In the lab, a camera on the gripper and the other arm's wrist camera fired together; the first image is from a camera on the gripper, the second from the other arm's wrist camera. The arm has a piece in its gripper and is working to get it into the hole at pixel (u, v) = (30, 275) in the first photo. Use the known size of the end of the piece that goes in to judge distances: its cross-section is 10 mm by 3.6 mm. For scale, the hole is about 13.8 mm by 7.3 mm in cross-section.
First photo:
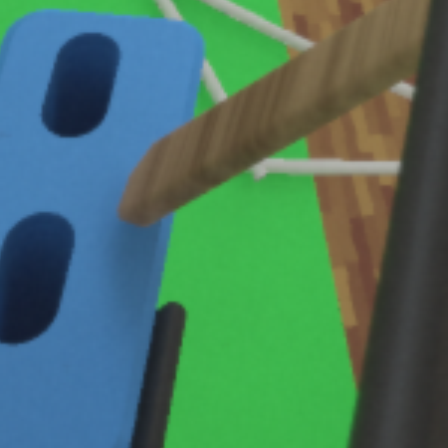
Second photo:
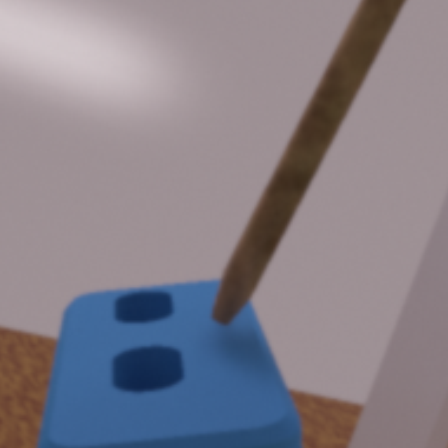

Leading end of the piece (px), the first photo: (131, 195)
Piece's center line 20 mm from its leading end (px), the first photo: (242, 129)
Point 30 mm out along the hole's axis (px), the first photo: (39, 137)
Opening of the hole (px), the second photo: (147, 367)
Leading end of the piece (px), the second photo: (220, 316)
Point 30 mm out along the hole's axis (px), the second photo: (114, 68)
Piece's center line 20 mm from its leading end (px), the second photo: (304, 152)
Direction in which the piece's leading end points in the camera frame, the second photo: [-0.44, 0.85, 0.29]
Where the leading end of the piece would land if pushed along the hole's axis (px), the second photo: (222, 334)
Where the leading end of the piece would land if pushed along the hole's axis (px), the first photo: (130, 204)
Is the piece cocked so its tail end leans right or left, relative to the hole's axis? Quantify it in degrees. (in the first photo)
Right, 30°
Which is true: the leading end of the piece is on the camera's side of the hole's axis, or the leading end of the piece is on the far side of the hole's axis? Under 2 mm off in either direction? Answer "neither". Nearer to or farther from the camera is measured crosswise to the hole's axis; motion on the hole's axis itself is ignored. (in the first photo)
Far side
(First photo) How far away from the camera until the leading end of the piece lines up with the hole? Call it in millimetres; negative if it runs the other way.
-7.1
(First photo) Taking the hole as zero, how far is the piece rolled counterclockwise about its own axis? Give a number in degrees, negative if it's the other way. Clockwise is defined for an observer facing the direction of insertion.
-8
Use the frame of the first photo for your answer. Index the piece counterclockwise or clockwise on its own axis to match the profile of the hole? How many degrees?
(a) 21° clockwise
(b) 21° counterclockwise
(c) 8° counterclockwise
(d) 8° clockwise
c
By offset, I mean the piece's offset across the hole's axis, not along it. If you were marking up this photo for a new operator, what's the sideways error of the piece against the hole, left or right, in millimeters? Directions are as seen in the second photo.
Right, 8.3 mm
